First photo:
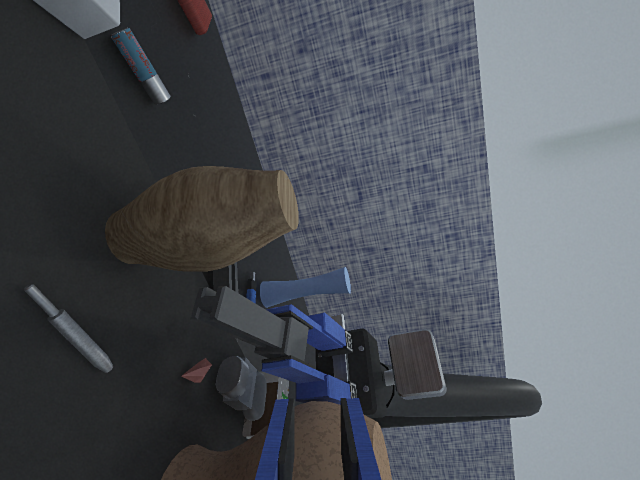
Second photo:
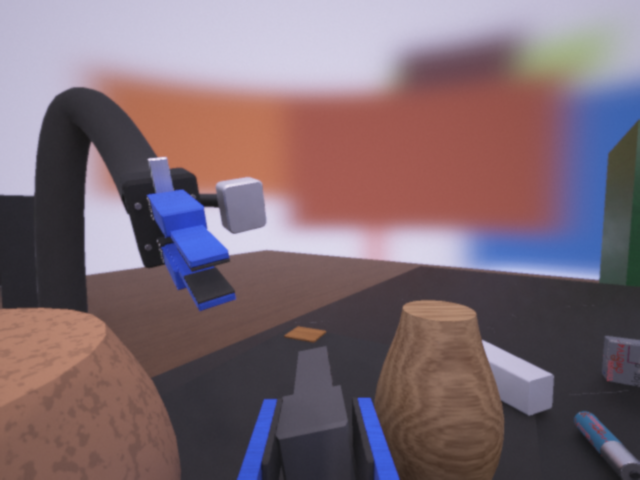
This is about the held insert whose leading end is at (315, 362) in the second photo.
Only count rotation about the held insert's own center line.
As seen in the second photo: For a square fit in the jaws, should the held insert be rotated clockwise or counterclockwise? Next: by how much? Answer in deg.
10.2° clockwise
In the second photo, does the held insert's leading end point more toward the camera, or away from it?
away
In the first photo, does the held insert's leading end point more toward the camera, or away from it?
toward
